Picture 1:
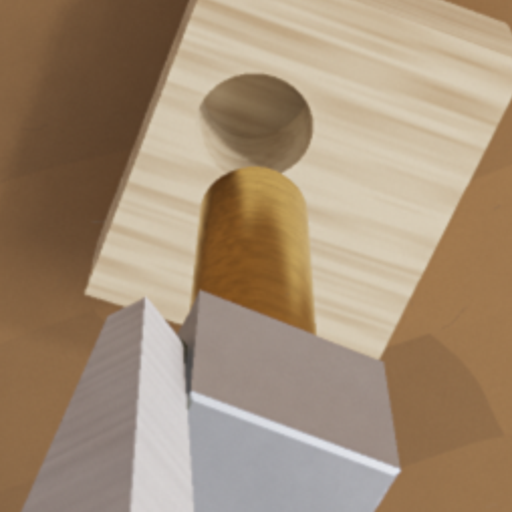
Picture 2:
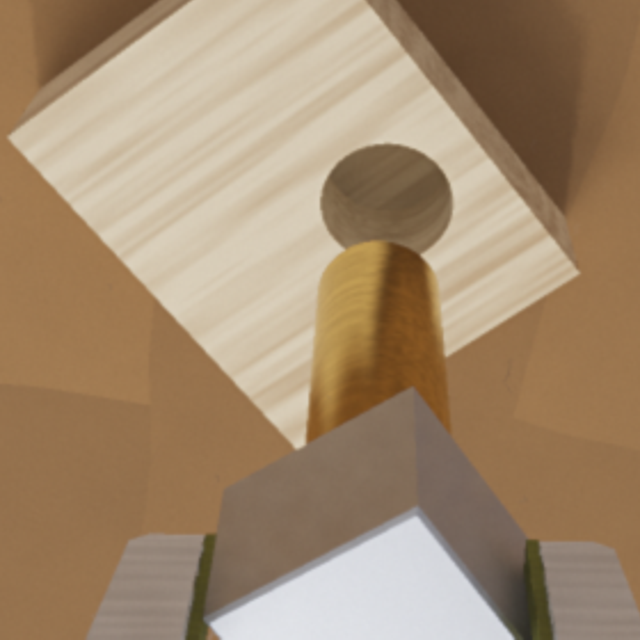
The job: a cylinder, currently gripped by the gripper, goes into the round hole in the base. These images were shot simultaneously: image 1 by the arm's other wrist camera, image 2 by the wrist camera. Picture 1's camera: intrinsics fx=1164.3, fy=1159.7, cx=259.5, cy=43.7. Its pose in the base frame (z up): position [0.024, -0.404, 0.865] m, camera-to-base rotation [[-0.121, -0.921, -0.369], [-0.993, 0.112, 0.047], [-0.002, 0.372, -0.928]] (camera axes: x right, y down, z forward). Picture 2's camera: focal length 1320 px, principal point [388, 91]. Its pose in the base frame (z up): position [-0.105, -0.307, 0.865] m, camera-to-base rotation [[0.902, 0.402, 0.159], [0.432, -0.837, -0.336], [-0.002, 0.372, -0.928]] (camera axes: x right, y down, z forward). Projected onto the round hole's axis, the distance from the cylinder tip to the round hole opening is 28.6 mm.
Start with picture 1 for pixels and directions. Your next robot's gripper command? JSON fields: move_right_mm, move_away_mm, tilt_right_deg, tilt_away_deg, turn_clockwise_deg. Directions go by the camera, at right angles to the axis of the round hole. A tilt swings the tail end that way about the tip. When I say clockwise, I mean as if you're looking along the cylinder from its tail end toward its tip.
{"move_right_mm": -0.1, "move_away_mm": -1.2, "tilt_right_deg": 0, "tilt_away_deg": 1, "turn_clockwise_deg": 0}
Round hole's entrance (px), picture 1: [254, 127]
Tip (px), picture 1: [253, 214]
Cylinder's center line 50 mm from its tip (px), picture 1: [250, 433]
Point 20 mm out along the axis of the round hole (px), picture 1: [253, 181]
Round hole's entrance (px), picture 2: [386, 204]
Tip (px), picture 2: [378, 295]
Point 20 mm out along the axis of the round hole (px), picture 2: [386, 267]
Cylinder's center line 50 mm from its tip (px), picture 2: [378, 552]
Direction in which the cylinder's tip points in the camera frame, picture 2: [-0.01, -0.38, 0.93]
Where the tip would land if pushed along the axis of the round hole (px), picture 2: [380, 201]
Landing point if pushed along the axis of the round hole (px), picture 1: [254, 133]
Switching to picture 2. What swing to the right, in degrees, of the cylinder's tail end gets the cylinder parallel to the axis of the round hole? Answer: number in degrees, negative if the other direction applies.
-1
